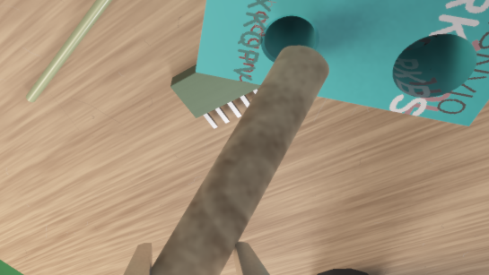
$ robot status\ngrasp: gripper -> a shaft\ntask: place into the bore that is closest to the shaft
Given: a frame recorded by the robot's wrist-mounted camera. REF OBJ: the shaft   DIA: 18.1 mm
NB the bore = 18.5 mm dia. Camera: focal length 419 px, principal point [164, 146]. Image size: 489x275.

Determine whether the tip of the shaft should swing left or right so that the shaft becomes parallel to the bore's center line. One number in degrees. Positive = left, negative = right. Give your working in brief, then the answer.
Tip at [306, 59]
50 mm back along its center line: [239, 177]
If it were straight, that would be at [308, 153]
The difference has a component of 72.3 px left
At about 3.55 px/mm, that's 72.3 / 3.55 = 20.4 mm
Its back end leans asin(20.4 / 50) = 24° that way, so its tip points right
Final answer: 24
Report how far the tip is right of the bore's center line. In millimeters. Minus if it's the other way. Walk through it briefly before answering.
Tip at [306, 59], bore at [289, 40]
Gap along the axis ≈ 11.0 mm
Pushed straight in, it lands at [305, 45]
Its miss has a component of 16.3 px right
Scale that way ≈ 2.84 px/mm
Offset = 16.3 / 2.84 = 5.7 mm
Final answer: 5.7
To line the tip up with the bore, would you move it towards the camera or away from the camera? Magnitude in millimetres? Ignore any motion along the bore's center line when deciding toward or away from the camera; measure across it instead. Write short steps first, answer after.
Tip at [306, 59], bore at [289, 40]
Gap along the axis ≈ 11.0 mm
Pushed straight in, it lands at [305, 45]
Its miss has a component of 5.4 px away from the camera
Scale that way ≈ 2.46 px/mm
Offset = 5.4 / 2.46 = 2.2 mm
Final answer: 2.2 mm towards
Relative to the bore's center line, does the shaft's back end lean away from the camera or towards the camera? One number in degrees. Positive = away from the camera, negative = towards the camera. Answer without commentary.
21
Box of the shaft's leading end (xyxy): [287, 45, 325, 73]
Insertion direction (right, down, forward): [0.23, -0.65, 0.73]
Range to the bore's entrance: 16.7 cm
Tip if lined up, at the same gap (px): [288, 55]
